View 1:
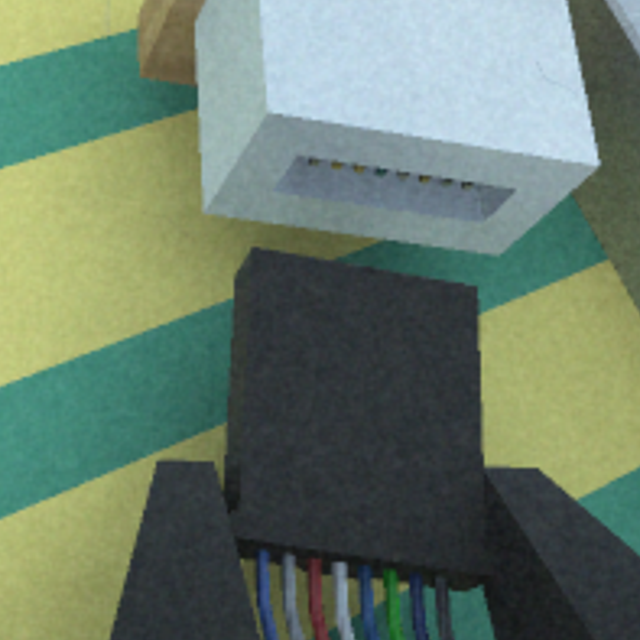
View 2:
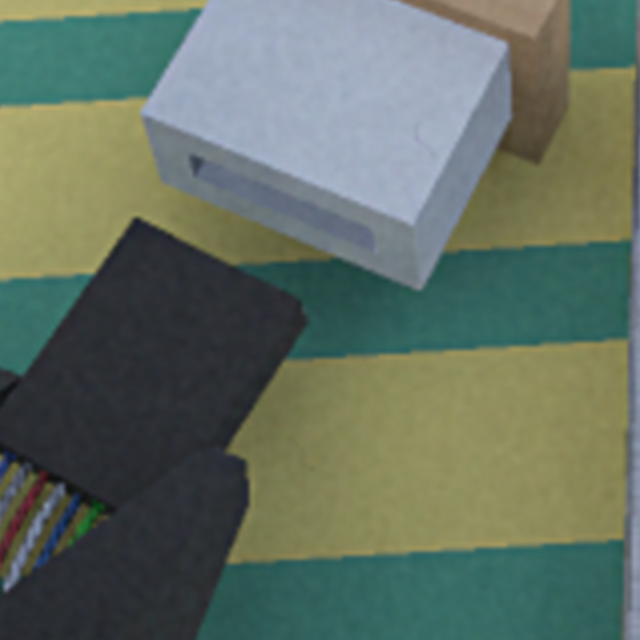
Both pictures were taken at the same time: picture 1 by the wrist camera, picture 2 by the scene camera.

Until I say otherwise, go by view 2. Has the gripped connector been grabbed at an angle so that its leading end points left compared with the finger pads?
No
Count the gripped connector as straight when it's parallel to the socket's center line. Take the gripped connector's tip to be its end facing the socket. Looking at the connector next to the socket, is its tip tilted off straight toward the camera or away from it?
Its tip is tilted off toward the camera.
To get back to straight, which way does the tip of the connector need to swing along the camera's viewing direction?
Away from the camera
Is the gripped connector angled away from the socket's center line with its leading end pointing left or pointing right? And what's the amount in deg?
Right, 4 degrees
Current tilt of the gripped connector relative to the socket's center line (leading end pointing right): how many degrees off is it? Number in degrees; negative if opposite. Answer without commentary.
4
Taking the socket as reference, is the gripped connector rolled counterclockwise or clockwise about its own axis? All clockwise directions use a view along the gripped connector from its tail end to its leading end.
Counterclockwise
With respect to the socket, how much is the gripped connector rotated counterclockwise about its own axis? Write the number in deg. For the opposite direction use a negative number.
4
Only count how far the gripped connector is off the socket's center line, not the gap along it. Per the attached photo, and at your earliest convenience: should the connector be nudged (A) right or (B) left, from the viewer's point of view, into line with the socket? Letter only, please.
A
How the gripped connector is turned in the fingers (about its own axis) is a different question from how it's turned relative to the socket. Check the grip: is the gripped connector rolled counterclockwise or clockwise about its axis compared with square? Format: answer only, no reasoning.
Clockwise
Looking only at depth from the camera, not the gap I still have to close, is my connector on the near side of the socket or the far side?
It's on the far side.
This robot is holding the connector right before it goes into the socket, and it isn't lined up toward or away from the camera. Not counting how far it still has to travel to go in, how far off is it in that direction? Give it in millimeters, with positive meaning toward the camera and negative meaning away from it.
-3.5 mm
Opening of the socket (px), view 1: (394, 190)
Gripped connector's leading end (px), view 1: (354, 277)
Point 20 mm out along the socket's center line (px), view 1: (421, 410)
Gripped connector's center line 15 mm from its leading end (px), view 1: (352, 446)
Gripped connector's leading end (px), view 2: (222, 267)
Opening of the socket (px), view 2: (281, 202)
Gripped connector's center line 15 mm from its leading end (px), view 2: (132, 400)
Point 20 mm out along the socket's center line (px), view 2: (179, 384)
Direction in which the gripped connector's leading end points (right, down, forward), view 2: [0.51, -0.74, 0.44]
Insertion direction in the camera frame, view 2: [0.43, -0.75, 0.50]
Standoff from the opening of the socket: 7.2 mm
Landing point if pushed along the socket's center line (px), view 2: (257, 204)
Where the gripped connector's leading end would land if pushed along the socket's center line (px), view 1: (347, 204)
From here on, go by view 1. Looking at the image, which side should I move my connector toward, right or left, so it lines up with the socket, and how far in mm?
Right, 3.9 mm
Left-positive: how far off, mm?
3.9 mm
